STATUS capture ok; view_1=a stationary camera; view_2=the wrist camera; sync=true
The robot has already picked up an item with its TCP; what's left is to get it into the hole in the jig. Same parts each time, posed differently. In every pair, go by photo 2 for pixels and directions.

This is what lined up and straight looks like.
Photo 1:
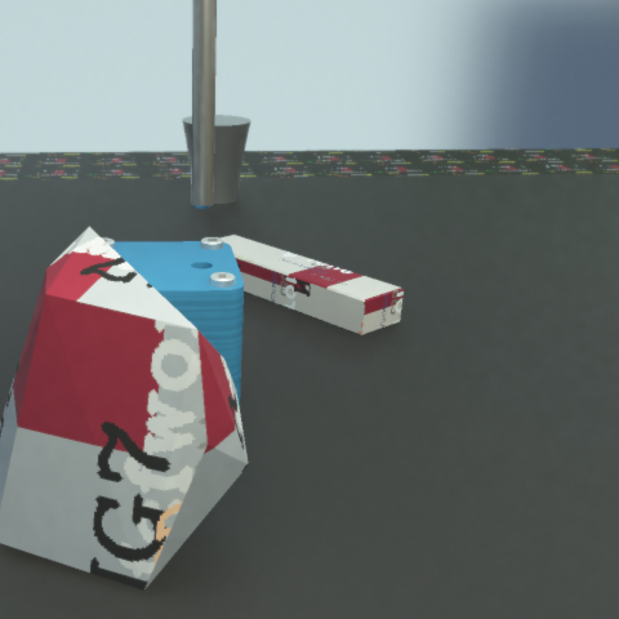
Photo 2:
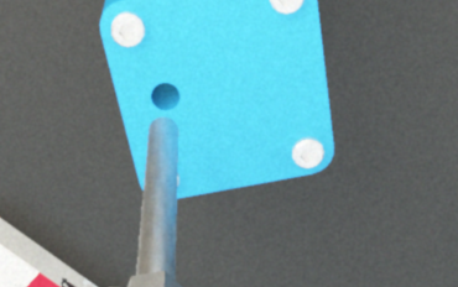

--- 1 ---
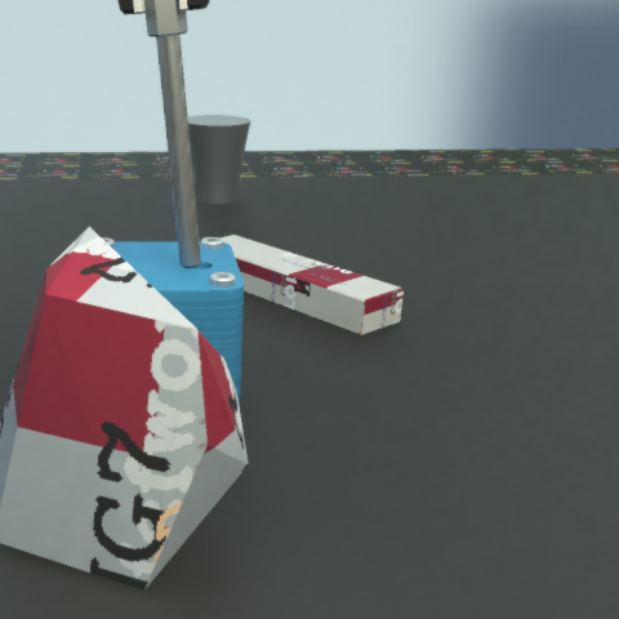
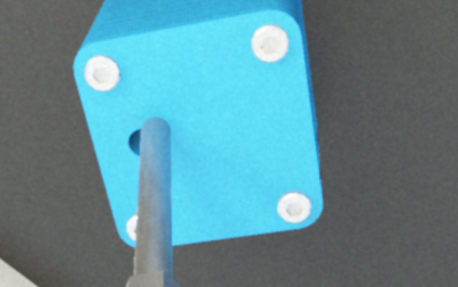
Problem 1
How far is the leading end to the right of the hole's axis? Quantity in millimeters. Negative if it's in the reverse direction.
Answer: +2
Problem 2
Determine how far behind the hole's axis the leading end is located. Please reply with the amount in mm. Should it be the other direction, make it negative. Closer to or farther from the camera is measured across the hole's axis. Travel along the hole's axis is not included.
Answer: -4
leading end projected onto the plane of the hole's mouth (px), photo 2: (156, 127)

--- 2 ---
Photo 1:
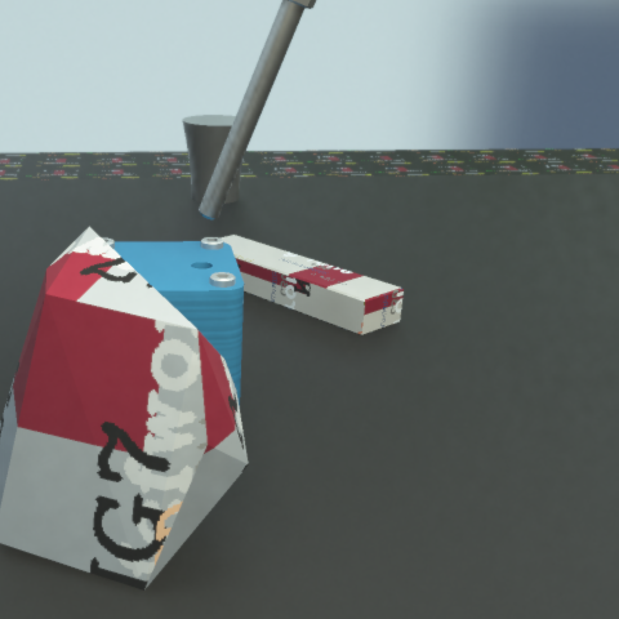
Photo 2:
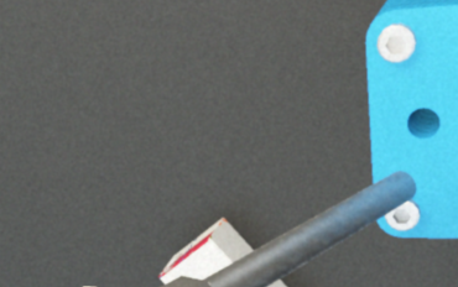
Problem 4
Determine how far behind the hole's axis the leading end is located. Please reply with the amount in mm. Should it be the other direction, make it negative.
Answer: +7
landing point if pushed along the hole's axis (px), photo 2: (414, 159)

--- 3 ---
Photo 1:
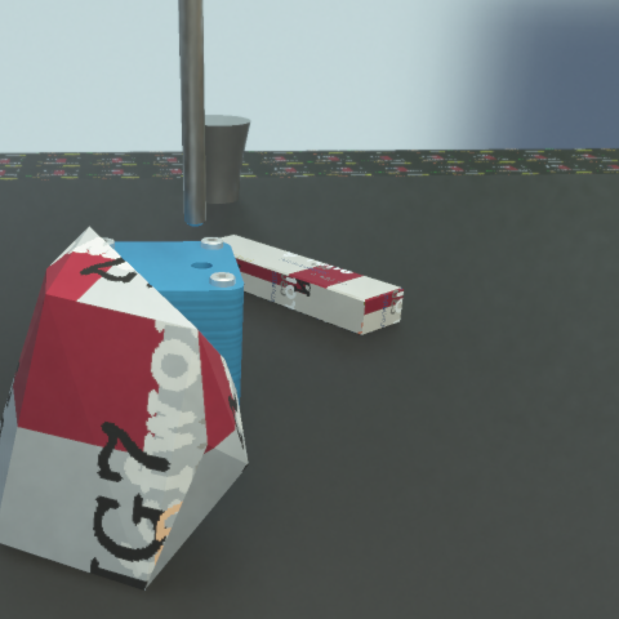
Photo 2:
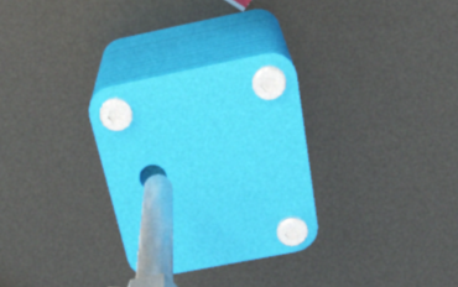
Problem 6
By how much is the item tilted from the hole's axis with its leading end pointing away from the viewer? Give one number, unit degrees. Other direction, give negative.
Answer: +7
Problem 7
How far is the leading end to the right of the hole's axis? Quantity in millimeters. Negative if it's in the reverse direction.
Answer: +1
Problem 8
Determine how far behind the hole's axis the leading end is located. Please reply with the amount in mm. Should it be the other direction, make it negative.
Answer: -3
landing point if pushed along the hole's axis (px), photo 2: (159, 164)

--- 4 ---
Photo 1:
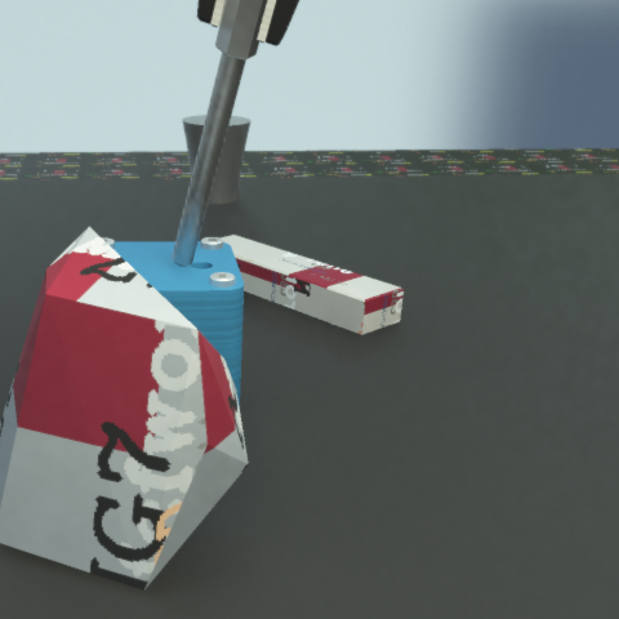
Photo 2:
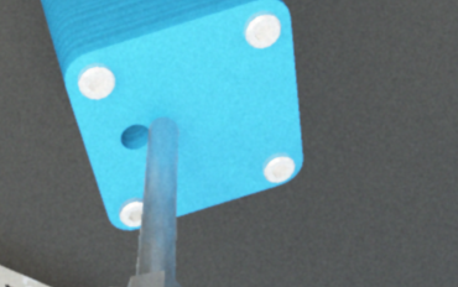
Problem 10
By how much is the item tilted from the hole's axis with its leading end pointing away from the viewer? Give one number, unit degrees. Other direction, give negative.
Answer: +16
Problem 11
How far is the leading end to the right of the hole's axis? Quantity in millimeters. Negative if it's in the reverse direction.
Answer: +6
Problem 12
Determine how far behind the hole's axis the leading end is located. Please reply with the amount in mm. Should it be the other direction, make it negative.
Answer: 0
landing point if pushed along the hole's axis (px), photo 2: (162, 125)

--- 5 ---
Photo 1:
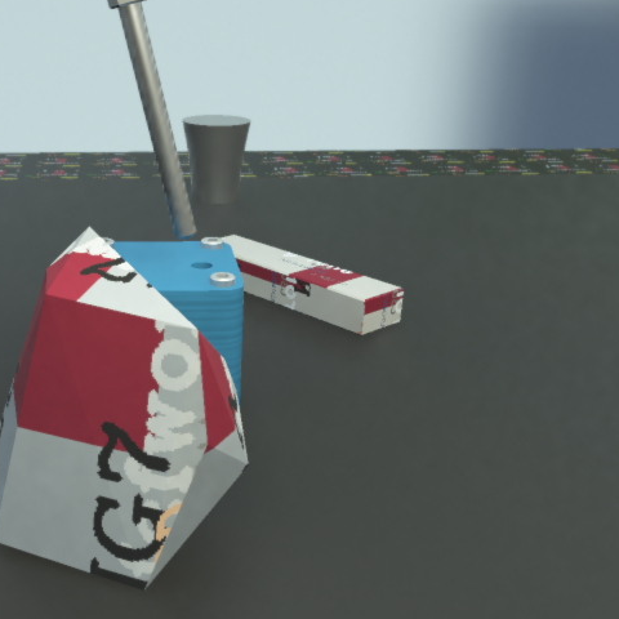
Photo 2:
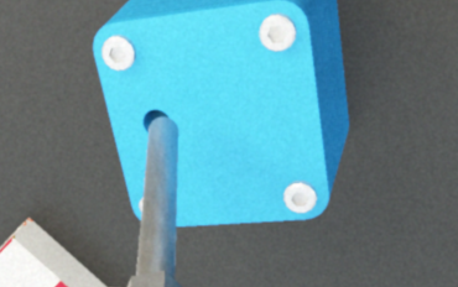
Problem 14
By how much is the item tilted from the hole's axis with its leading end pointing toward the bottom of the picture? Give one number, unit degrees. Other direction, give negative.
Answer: 0
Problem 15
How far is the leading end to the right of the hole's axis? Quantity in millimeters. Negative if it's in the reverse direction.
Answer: +4
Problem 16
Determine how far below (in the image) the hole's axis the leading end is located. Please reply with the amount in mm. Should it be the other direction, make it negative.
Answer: -3
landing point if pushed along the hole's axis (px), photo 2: (175, 112)
